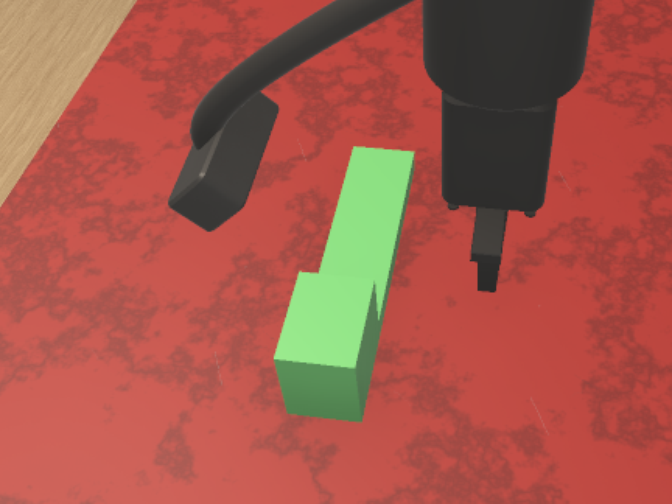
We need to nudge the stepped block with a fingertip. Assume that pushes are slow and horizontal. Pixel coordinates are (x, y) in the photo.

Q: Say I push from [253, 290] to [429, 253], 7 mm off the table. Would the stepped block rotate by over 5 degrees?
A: Yes
